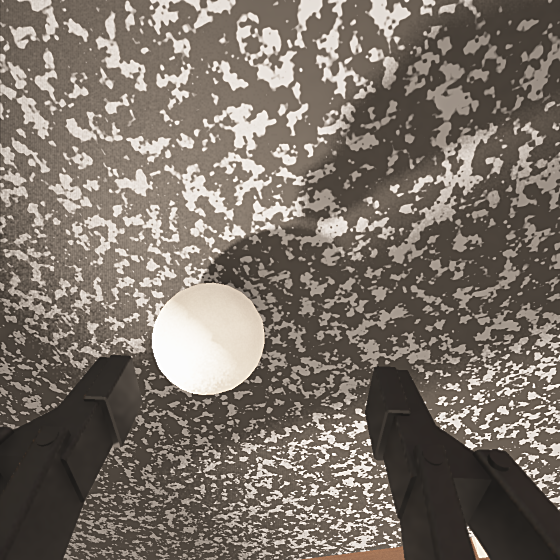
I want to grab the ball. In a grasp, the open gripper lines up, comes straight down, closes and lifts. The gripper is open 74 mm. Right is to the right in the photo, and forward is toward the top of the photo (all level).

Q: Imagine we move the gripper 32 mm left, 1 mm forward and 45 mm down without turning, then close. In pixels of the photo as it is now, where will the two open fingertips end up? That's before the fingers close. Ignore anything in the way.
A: (104, 299) and (275, 306)

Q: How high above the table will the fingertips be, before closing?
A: 18 mm

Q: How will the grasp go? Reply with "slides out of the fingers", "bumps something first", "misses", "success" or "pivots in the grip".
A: success

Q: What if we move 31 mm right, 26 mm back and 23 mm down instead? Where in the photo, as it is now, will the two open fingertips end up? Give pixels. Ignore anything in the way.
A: (246, 386) and (428, 394)

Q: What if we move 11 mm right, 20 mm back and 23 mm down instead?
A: (195, 374) and (379, 382)
